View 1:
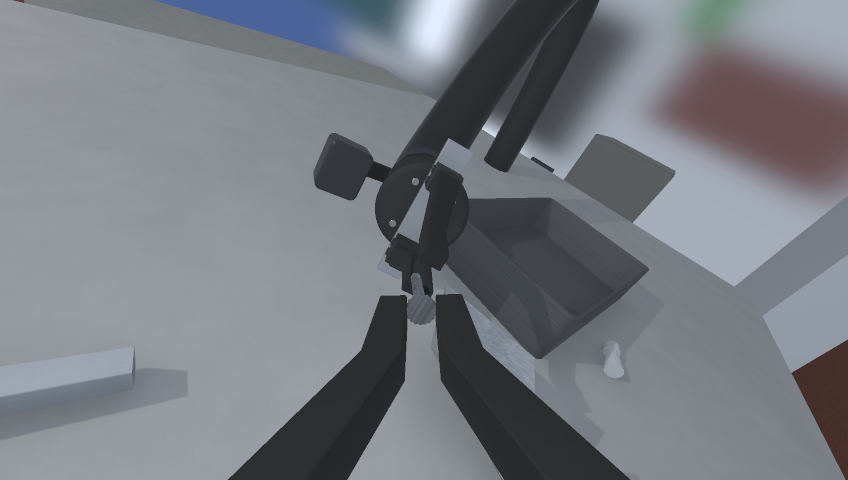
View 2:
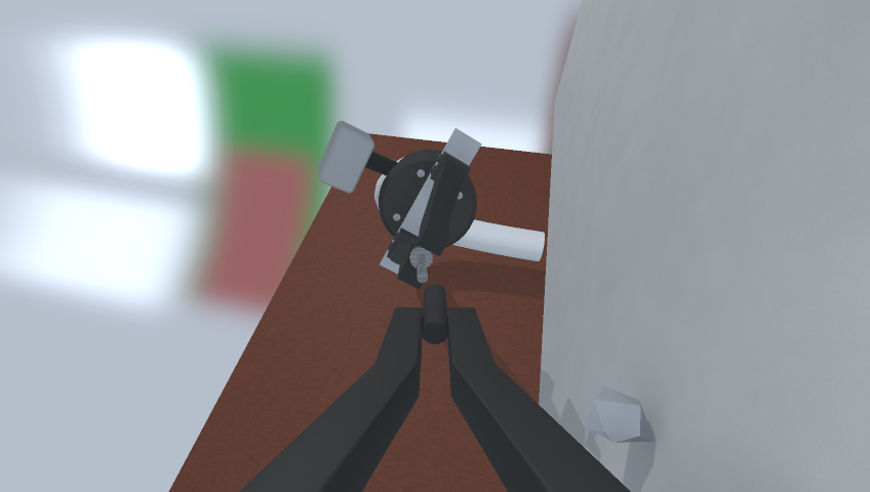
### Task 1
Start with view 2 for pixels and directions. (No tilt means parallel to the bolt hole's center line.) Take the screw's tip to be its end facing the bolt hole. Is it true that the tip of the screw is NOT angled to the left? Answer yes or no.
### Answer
yes
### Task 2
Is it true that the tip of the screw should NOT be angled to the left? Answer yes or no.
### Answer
no
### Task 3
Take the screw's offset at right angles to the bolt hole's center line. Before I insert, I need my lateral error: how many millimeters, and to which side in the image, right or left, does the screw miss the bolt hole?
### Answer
4.6 mm, left
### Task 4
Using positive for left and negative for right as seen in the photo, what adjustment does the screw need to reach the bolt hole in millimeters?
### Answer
-4.6 mm
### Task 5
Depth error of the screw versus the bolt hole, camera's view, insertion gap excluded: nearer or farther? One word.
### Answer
nearer
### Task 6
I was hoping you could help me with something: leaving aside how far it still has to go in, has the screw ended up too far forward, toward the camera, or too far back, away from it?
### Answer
forward
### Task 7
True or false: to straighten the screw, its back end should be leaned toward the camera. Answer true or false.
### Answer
true
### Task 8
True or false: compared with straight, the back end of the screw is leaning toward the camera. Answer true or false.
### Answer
false
